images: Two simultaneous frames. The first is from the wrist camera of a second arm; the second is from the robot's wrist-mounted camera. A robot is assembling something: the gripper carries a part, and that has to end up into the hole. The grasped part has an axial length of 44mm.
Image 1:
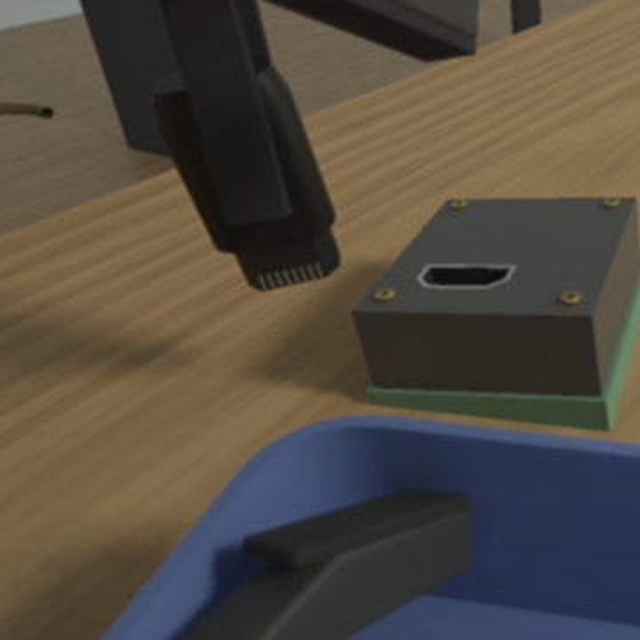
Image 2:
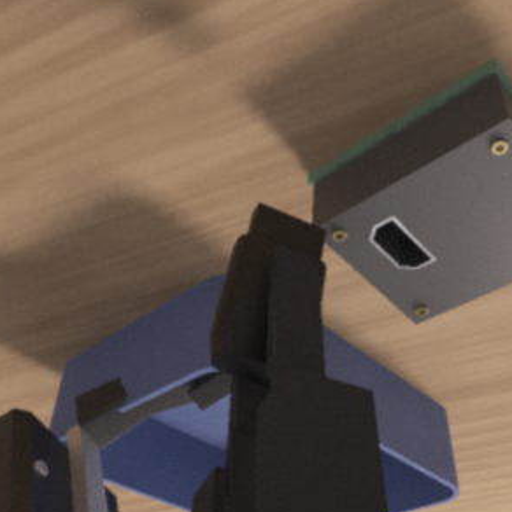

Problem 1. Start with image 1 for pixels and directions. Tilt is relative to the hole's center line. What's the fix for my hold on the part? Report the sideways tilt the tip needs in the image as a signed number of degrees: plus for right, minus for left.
-3.3°

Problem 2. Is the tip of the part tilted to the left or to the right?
The tip is tilted to the right.

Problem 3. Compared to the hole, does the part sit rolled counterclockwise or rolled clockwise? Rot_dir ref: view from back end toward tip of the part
counterclockwise

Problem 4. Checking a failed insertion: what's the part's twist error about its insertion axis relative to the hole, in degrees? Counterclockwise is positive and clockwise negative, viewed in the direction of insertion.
24.5°

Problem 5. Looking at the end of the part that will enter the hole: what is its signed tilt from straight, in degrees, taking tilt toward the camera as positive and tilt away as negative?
-7.2°
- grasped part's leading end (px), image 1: (295, 274)
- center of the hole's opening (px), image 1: (464, 276)
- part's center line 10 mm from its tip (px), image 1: (278, 234)
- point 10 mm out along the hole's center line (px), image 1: (455, 235)
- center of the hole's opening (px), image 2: (399, 246)
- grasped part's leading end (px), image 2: (287, 223)
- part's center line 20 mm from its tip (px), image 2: (274, 286)
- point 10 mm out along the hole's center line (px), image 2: (401, 273)
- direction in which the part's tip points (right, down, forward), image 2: [0.16, -0.78, 0.61]
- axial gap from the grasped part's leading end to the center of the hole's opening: 7.8 mm
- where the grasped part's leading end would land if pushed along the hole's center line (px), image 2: (288, 203)
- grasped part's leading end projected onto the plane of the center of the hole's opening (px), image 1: (306, 306)
